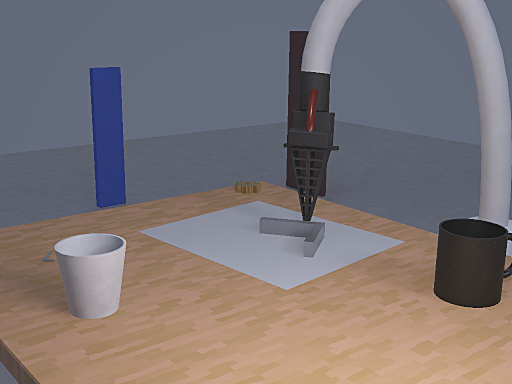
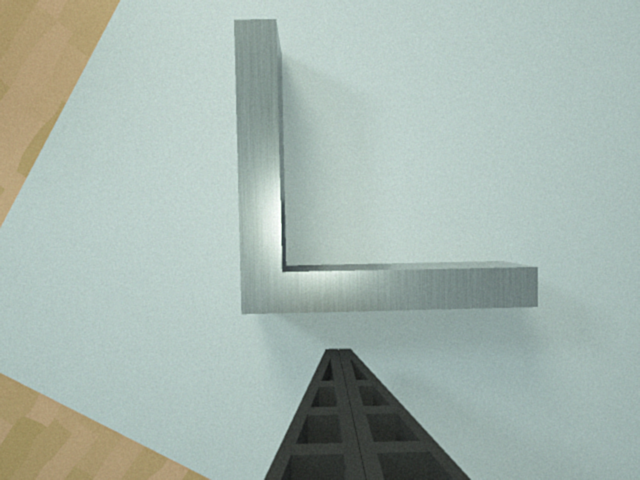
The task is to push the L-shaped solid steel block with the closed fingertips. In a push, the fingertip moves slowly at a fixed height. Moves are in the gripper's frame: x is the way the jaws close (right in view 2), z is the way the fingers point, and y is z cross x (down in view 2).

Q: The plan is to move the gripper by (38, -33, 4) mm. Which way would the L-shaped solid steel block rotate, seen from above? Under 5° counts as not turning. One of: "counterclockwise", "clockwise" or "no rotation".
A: counterclockwise

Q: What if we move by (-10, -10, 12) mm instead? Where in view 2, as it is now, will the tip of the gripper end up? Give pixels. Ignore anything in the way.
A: (311, 332)
